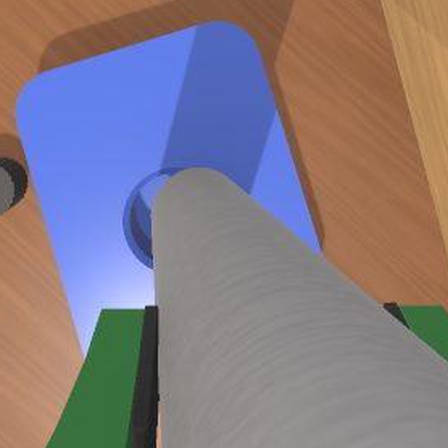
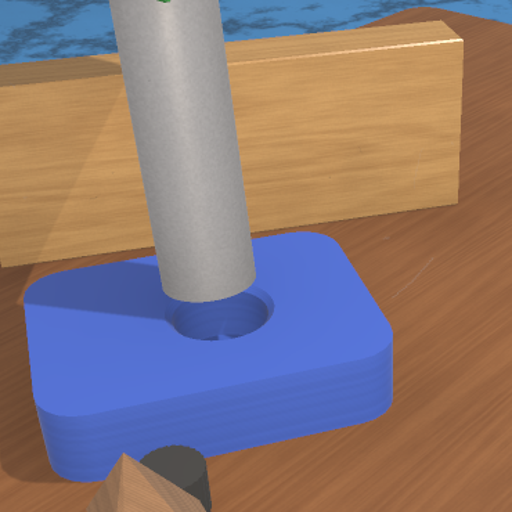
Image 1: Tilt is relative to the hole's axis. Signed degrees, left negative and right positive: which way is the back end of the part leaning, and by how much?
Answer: +5°

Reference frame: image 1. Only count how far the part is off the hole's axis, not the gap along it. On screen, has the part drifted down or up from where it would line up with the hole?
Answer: Up

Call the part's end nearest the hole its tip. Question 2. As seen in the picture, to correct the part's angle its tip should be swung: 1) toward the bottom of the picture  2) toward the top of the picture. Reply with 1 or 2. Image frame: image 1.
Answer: 2

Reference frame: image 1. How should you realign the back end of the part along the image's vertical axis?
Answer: Tilt it down

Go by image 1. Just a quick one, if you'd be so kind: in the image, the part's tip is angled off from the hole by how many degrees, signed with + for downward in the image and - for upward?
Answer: +3°

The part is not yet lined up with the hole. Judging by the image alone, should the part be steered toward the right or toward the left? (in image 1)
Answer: Toward the left

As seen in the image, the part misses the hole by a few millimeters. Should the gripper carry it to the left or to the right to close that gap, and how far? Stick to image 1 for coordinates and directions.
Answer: To the left, 6.2 mm

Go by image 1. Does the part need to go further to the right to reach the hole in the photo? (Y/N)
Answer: N
